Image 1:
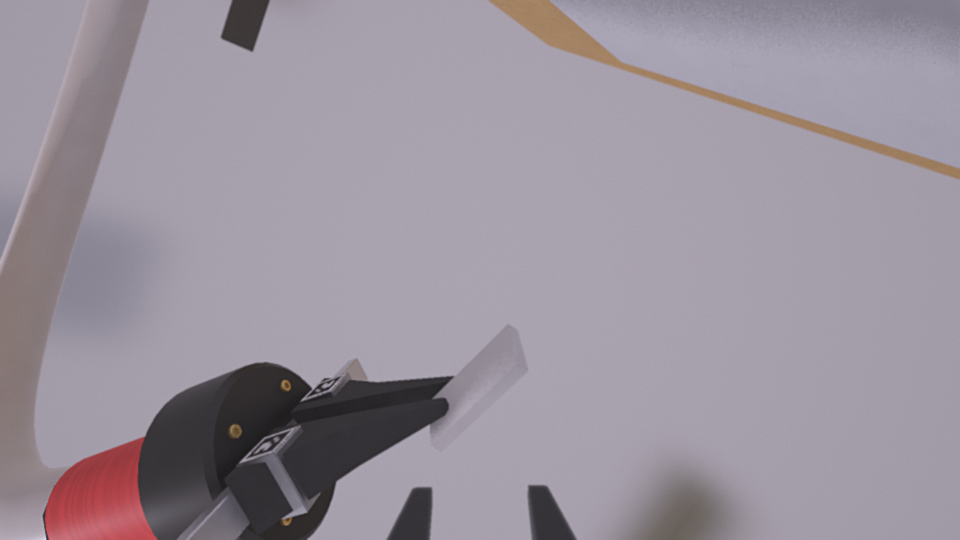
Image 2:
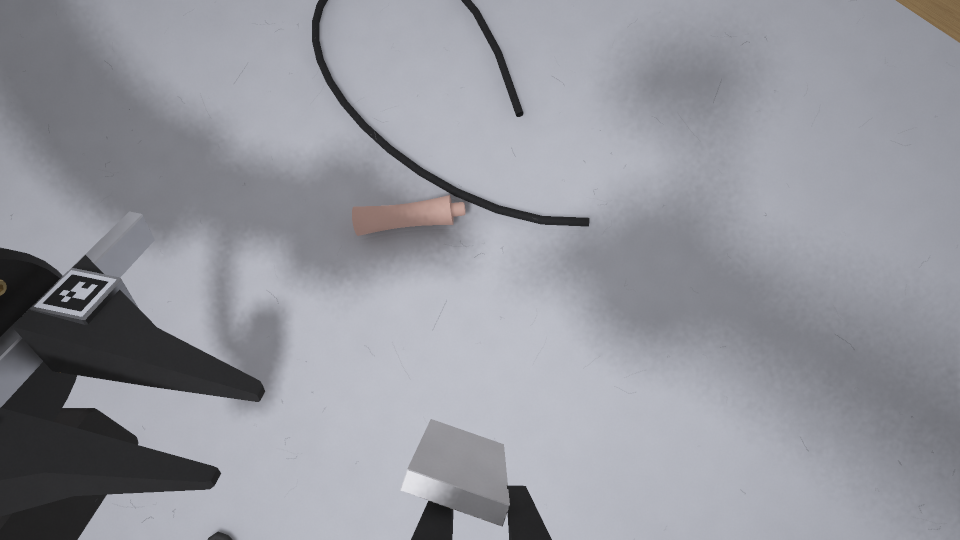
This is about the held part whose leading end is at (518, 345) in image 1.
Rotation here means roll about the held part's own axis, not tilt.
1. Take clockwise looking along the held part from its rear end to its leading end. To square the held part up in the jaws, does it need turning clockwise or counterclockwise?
counterclockwise

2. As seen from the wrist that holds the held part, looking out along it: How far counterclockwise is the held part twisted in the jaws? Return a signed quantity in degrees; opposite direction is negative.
-20
